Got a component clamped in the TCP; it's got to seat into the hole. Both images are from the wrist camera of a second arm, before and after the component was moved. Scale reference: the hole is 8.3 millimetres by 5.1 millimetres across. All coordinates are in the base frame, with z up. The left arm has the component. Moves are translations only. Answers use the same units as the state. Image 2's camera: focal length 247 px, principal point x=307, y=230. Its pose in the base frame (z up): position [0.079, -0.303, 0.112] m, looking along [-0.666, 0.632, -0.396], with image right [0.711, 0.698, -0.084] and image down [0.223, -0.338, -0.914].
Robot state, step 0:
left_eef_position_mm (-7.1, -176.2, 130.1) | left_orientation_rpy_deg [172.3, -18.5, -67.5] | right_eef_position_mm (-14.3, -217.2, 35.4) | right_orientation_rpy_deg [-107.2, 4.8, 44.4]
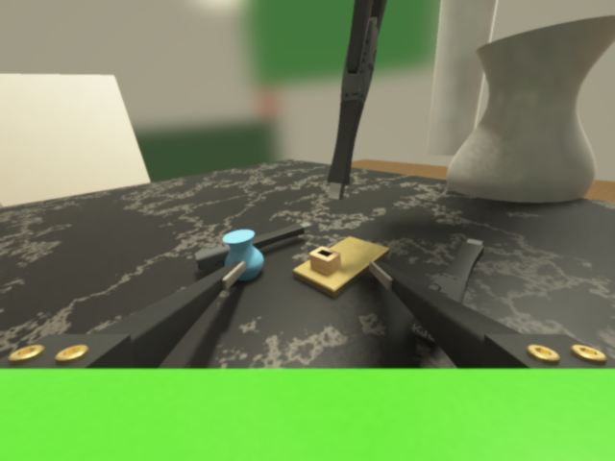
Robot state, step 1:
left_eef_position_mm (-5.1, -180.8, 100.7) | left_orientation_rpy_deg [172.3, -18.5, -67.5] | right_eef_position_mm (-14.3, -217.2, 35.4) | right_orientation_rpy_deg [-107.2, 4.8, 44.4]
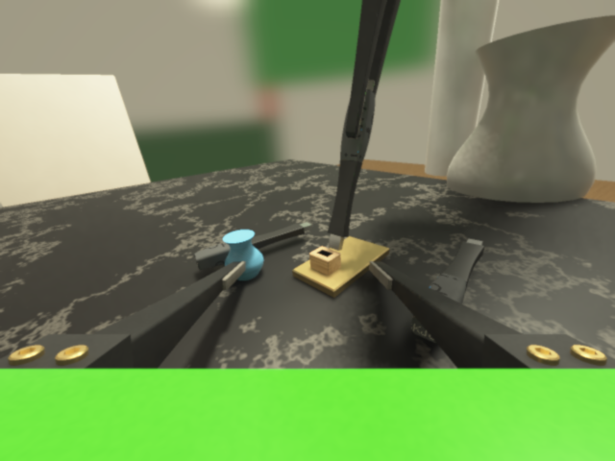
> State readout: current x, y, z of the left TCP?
(-5.1, -180.8, 100.7)

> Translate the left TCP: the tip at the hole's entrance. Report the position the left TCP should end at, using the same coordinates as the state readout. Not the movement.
(-7.7, -187.1, 99.8)
